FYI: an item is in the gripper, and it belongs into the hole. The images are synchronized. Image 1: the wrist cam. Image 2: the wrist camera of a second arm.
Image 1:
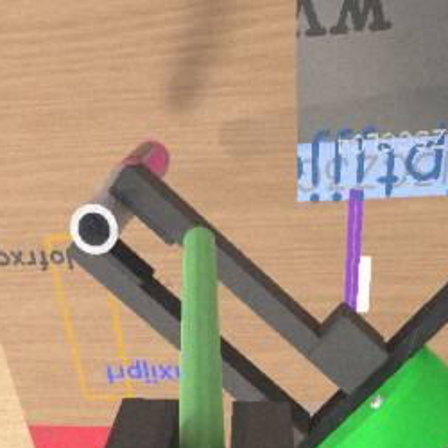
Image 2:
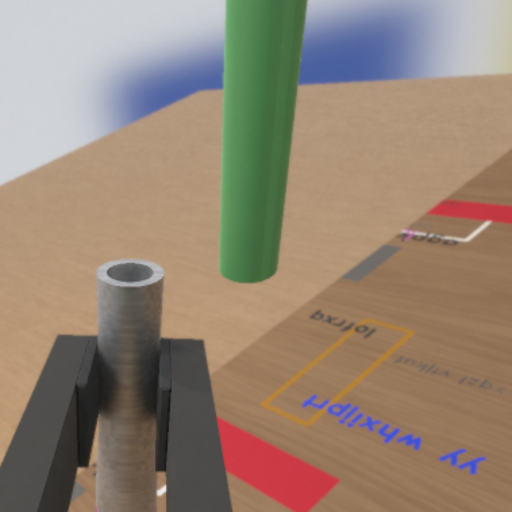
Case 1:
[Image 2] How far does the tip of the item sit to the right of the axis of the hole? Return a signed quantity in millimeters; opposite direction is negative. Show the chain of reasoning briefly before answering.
Tip at (247, 267), hole at (130, 272)
Gap along the axis ≈ 12.8 mm
Pushed straight in, it lands at (237, 336)
Its miss has a component of 110.4 px to the right
Scale that way ≈ 5.12 px/mm
Offset = 110.4 / 5.12 = 21.6 mm
Answer: 21.6

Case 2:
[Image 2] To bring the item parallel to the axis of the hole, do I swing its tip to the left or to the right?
Left

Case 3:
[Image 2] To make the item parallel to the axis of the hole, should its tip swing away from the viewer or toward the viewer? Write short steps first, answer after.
If it were straight, the item would be seen about 68° from end-on
It's seen about 58° from end-on
Its tail end leans 68 - 58 = 10° toward the viewer, so its tip points away from the viewer
Answer: Toward

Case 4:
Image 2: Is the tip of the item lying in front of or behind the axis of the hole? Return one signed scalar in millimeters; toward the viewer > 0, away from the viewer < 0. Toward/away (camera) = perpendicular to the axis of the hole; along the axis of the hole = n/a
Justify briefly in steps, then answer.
Image 2: tip at (247, 267), hole at (130, 272)
Image 1: tip at (199, 242), hole at (94, 229)
Let g be the gap along the axis, d the offset away from image 2's camera, and s the offset to the right in image 2
s ≈ 21.5 mm
In image 2 it looks 0.9 mm out along the axis: 0.92 g + 0.4 d - 0.04 s = 0.9
In image 1 it looks 24.6 mm across the axis (right is positive): -1.0 d - 0.03 s = 24.6
Solving: g = 12.9 mm, d = -25.2 mm
Answer: 25.2
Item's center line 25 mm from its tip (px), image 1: (199, 281)
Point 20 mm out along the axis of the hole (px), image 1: (81, 244)
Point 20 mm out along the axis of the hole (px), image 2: (131, 175)
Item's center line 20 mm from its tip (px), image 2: (256, 138)
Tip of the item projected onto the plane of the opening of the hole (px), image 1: (201, 232)

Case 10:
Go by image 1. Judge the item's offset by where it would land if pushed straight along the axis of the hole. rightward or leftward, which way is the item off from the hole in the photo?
rightward
